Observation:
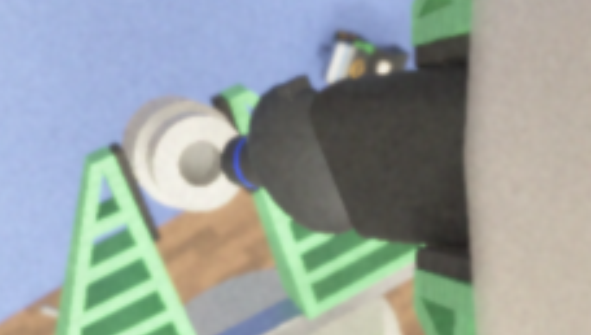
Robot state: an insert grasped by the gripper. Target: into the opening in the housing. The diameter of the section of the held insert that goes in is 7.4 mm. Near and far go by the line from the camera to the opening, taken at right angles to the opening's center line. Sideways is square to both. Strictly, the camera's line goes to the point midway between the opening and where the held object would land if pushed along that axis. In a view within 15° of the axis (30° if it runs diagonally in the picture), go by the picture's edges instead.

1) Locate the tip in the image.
(241, 160)

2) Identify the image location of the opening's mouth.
(201, 164)

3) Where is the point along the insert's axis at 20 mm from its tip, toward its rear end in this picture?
(330, 159)

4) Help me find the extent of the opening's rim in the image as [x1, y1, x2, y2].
[177, 140, 223, 187]

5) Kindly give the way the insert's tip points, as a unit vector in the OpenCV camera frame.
[-0.54, -0.01, 0.84]

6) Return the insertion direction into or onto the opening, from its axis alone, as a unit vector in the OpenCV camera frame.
[-0.31, -0.17, 0.93]

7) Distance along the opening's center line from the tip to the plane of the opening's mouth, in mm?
18.1 mm

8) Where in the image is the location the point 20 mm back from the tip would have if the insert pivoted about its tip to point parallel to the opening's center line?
(293, 188)

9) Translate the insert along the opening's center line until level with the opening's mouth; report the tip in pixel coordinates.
(207, 142)

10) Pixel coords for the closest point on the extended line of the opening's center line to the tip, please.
(234, 185)

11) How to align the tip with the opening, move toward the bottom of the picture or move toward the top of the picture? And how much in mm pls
3.5 mm down

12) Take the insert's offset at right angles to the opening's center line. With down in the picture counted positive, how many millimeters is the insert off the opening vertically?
-3.5 mm

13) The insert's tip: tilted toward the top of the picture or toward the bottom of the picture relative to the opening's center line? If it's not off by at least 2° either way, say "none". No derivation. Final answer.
Down

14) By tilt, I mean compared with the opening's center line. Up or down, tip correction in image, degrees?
Up 15°

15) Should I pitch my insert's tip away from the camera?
Yes.

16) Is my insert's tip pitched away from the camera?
No.
